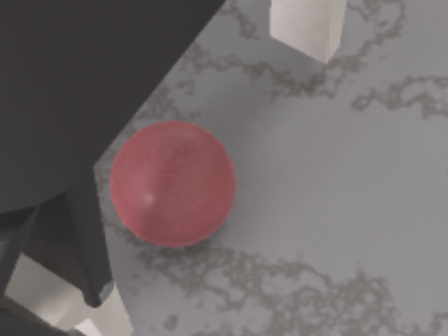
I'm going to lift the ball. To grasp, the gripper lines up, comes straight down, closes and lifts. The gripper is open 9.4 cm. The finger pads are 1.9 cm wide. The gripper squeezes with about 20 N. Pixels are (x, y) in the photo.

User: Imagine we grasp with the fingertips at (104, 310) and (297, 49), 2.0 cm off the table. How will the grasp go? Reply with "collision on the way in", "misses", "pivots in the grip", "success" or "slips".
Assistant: success
